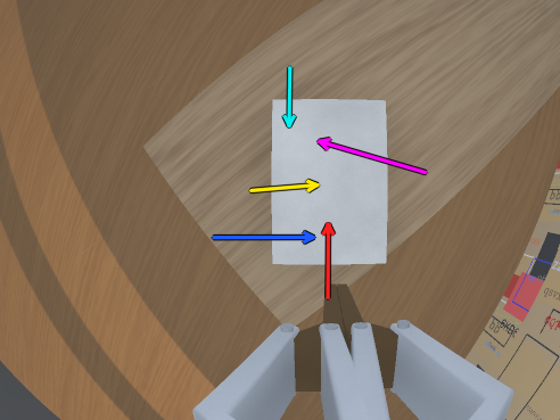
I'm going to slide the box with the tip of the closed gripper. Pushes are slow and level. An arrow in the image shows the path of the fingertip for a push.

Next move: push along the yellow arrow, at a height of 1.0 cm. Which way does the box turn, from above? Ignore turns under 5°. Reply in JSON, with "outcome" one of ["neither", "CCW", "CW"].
{"outcome": "neither"}
